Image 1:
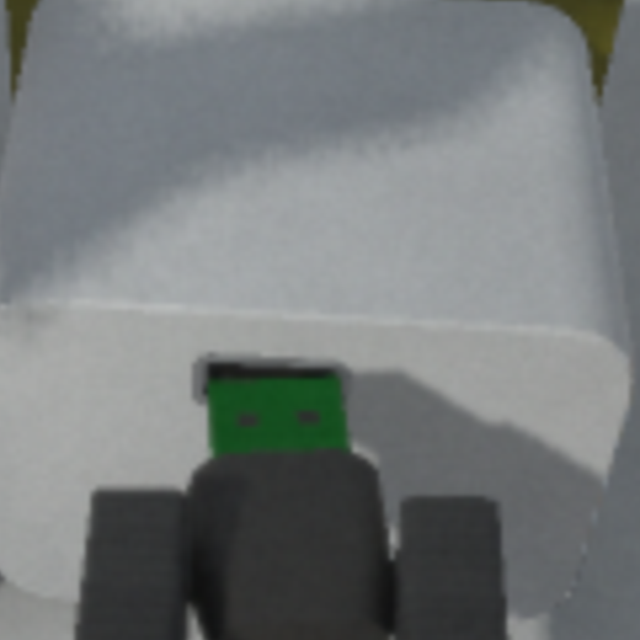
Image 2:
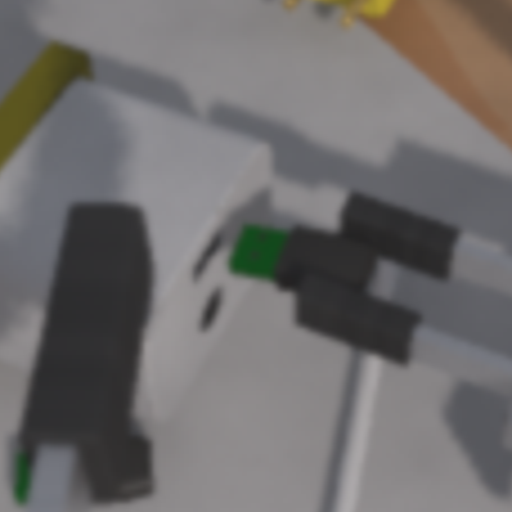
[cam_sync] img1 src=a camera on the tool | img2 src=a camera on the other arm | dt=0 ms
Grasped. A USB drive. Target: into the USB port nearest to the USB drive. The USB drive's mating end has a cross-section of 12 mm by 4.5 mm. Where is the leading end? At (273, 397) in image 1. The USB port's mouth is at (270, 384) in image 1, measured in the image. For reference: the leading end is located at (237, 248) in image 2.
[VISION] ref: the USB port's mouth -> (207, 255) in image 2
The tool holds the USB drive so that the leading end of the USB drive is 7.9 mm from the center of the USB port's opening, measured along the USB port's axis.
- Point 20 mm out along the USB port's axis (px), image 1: (264, 548)
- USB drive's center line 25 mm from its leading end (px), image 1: (294, 593)
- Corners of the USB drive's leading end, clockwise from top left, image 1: (206, 380), (340, 375), (338, 414), (207, 419)
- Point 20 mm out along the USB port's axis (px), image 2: (284, 284)
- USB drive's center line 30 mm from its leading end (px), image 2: (360, 270)
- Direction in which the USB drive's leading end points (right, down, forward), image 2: [-0.94, -0.15, 0.30]
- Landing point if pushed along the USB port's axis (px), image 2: (206, 237)
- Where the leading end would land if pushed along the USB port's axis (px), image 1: (275, 334)
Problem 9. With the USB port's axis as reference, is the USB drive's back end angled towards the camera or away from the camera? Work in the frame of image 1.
Towards
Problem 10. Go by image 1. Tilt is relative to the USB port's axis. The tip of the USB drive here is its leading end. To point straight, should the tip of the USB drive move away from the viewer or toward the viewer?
toward
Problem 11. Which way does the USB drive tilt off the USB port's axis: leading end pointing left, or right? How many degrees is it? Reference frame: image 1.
Left, 5 degrees
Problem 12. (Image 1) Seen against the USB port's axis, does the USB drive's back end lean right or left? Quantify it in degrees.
Right, 5 degrees
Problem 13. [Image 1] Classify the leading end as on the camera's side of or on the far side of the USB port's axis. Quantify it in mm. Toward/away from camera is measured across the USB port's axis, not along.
Camera's side, 6.8 mm
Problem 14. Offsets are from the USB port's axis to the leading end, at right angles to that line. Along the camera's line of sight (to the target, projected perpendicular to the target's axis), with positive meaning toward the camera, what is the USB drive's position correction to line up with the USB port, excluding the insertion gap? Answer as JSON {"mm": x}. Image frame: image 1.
{"mm": -6.8}
